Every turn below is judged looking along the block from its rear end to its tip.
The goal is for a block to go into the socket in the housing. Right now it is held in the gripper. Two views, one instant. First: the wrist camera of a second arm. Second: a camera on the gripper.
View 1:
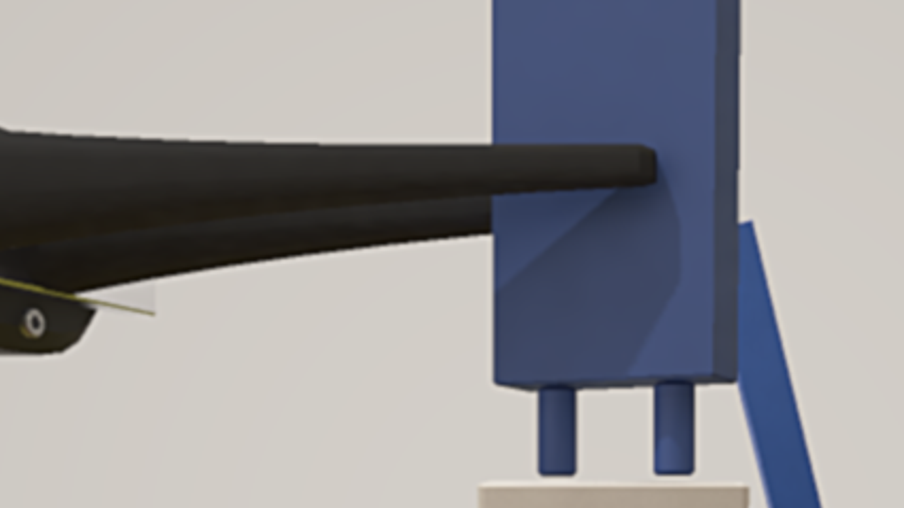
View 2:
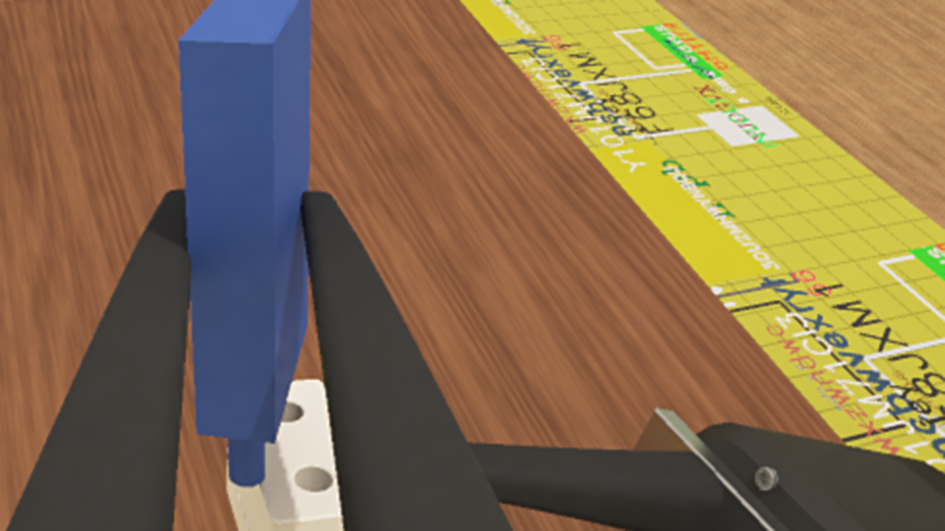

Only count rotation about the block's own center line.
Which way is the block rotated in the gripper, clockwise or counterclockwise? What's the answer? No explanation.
clockwise
